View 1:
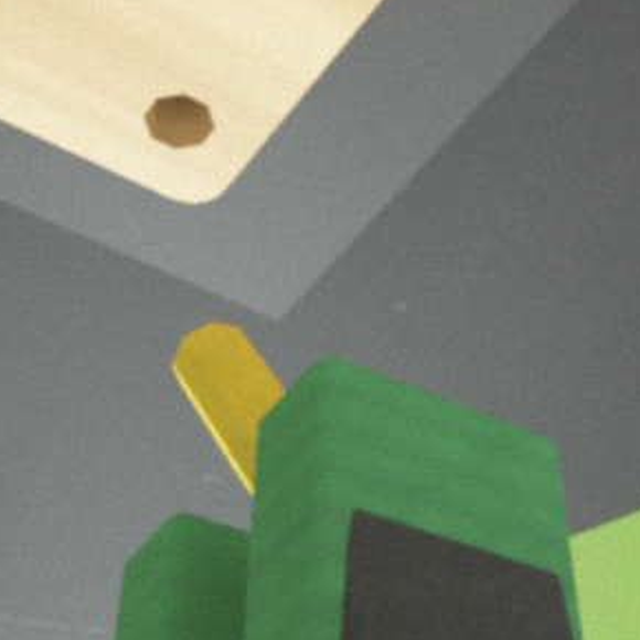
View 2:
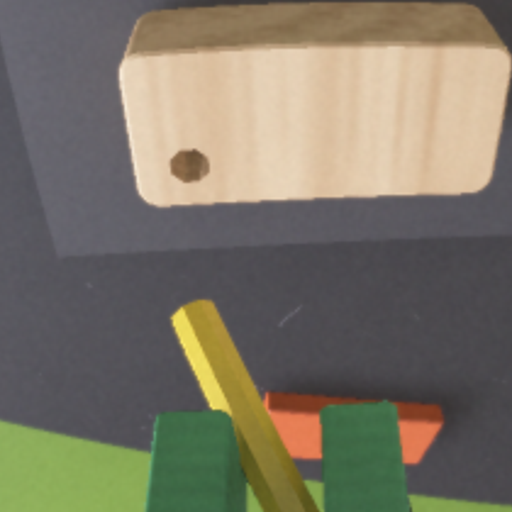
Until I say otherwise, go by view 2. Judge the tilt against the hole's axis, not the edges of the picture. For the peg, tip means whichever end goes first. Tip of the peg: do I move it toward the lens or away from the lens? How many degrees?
Away from the lens, 10.7°

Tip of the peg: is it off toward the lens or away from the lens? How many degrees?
Toward the lens, 10.7°

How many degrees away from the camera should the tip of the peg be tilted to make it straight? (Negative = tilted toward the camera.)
10.7°

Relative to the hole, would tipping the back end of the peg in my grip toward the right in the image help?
No

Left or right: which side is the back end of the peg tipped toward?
Right

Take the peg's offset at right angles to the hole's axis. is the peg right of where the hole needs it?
yes

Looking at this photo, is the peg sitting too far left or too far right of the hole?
It's sitting too far right.

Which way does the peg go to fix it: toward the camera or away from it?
Toward the camera, 4.0 mm.

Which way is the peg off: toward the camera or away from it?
Away from the camera, 4.0 mm.

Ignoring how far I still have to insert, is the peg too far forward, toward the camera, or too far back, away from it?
It's too far back.
